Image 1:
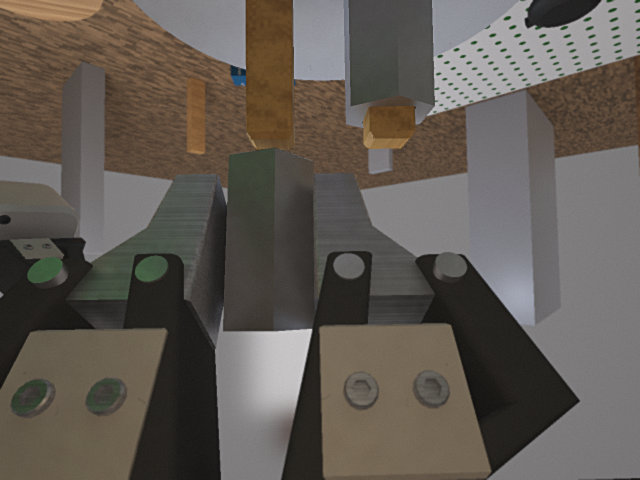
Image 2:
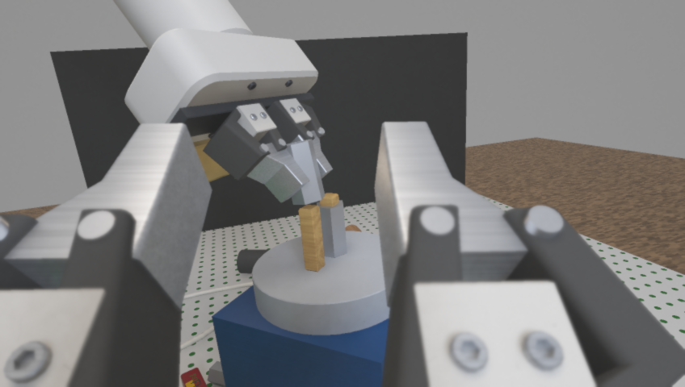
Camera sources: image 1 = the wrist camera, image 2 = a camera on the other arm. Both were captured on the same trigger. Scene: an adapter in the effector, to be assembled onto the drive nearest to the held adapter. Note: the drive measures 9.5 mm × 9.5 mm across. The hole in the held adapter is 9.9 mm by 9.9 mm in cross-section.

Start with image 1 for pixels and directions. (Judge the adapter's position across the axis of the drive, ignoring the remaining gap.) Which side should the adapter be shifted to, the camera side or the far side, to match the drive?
The camera side, 1.3 mm.
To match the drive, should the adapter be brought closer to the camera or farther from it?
Closer
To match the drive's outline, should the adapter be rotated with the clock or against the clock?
against
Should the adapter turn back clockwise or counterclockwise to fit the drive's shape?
counterclockwise
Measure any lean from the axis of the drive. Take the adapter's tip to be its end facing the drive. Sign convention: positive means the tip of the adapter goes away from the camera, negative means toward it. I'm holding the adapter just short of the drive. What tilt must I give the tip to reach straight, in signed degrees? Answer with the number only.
-9
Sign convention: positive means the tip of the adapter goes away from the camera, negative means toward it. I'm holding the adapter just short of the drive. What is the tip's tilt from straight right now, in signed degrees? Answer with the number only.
9
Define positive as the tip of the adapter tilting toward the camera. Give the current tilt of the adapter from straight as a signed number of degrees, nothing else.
-9
